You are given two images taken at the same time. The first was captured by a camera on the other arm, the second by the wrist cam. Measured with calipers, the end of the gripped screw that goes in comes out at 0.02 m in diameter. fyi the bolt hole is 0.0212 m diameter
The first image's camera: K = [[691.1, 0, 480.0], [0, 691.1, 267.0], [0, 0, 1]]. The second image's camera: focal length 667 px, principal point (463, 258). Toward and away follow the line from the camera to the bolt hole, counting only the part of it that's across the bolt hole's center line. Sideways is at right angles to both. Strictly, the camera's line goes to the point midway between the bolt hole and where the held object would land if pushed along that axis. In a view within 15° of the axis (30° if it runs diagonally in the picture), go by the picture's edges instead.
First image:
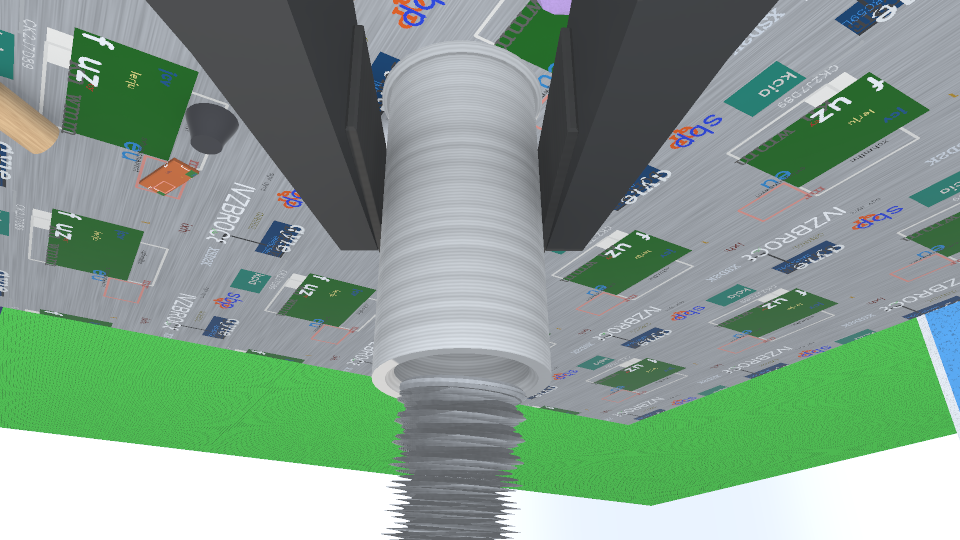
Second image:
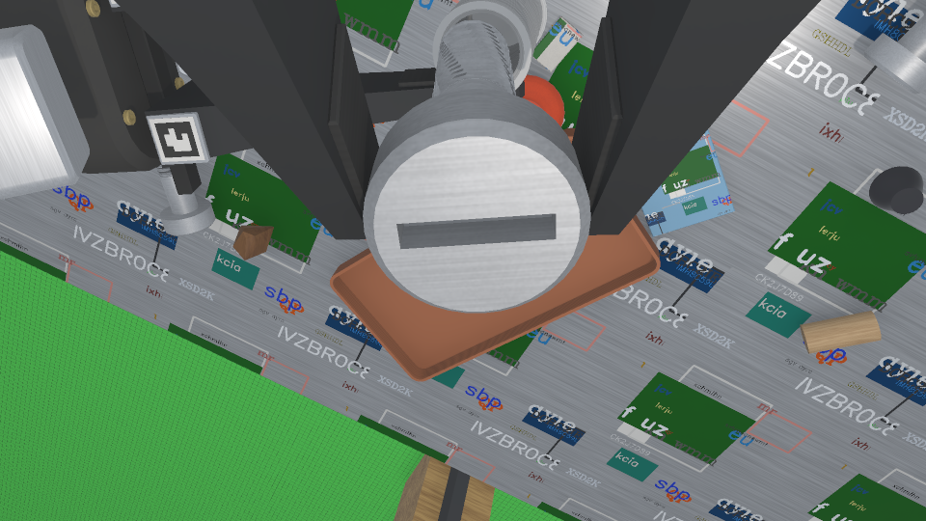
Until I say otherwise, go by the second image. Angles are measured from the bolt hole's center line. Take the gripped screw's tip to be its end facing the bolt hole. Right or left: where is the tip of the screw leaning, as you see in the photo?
left
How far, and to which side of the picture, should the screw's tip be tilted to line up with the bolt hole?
9° to the right
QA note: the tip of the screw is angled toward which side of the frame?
Left
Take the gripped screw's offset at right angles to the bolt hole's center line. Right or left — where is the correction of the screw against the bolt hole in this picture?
Right
